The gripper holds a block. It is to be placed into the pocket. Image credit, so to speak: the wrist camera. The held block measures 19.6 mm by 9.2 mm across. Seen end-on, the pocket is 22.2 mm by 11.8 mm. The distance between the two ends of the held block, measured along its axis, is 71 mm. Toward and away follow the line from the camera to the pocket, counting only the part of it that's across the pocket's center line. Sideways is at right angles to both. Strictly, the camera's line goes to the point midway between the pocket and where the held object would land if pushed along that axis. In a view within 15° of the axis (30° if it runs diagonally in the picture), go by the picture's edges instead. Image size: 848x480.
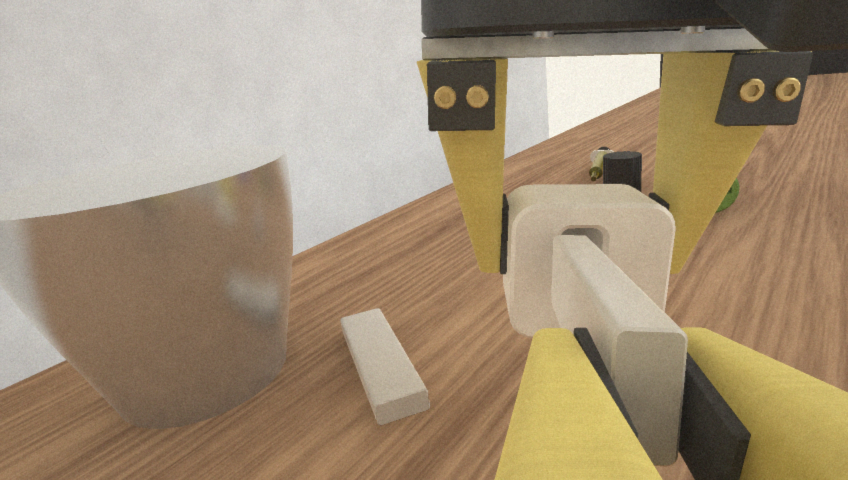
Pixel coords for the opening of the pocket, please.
(580, 267)
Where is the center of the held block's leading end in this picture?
(569, 270)
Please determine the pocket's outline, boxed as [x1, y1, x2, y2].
[557, 229, 605, 303]
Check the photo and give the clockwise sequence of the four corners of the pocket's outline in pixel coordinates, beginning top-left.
(561, 229), (605, 229), (598, 303), (557, 302)
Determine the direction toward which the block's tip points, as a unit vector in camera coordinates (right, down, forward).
[0.14, -0.18, 0.97]
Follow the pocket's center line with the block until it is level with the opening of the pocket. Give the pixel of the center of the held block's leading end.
(564, 260)
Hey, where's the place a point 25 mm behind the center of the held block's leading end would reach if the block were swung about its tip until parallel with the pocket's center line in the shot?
(591, 311)
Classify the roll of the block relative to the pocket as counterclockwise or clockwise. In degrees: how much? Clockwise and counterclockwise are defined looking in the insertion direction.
0°
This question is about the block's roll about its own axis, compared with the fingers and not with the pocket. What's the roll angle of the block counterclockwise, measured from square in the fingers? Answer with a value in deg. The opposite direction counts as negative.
0
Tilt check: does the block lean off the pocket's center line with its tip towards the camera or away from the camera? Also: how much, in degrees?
8° away
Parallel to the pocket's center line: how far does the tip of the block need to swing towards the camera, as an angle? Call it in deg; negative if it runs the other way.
8
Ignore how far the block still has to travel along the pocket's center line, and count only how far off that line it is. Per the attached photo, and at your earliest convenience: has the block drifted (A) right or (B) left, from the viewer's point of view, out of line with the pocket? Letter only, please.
B
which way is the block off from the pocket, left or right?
left
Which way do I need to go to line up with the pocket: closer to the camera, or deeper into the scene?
Deeper into the scene.
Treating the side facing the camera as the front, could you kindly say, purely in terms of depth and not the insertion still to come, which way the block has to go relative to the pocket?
Toward the back
